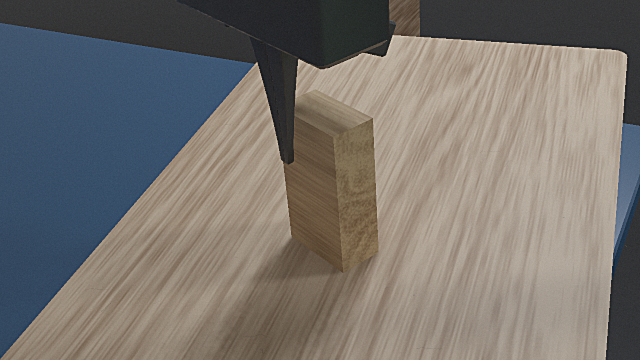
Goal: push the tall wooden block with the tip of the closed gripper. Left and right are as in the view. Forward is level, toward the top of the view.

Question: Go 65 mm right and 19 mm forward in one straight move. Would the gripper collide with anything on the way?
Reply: Yes
